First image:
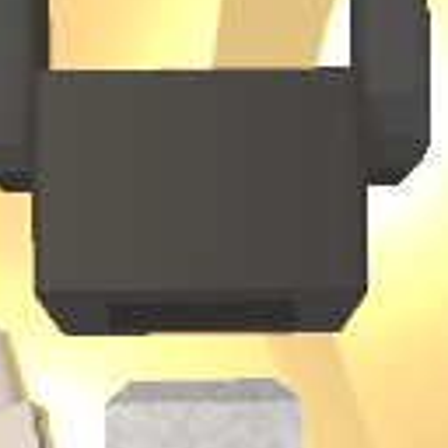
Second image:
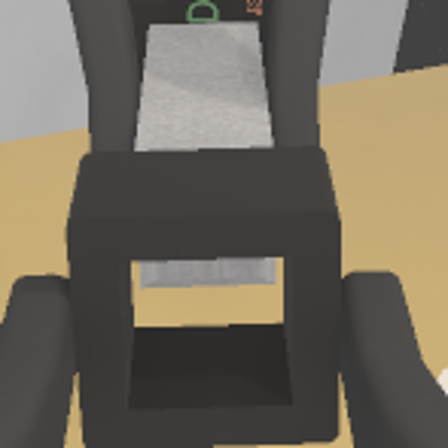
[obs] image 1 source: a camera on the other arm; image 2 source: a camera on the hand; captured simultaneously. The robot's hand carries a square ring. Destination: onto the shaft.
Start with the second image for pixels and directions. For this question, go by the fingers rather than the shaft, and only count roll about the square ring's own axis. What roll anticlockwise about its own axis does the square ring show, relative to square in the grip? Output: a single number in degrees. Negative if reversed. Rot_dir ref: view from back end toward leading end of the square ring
1
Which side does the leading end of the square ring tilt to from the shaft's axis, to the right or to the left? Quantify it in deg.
0°
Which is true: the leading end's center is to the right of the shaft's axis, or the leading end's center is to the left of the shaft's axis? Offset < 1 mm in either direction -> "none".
none
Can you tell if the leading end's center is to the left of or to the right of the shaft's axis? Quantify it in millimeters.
0.0 mm
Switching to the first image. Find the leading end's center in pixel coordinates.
x=201, y=316
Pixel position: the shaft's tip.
x=203, y=385
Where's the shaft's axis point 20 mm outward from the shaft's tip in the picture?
x=199, y=145
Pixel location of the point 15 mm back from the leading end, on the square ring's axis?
x=199, y=136
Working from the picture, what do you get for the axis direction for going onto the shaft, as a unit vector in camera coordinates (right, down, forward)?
[0.01, 1.00, -0.05]
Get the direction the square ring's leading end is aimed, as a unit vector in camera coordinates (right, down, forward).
[0.01, 1.00, -0.05]
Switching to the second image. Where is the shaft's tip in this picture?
x=206, y=232
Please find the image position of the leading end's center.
x=207, y=258
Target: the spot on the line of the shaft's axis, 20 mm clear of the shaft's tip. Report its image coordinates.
x=207, y=318
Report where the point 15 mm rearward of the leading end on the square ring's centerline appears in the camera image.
x=207, y=325
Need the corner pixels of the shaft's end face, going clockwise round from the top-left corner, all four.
x=152, y=186, x=257, y=183, x=259, y=276, x=157, y=280
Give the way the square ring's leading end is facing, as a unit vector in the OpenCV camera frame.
[-0.03, -0.42, 0.91]
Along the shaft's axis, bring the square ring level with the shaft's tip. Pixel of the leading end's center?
x=206, y=235
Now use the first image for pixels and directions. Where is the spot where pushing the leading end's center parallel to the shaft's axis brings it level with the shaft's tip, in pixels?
x=202, y=386
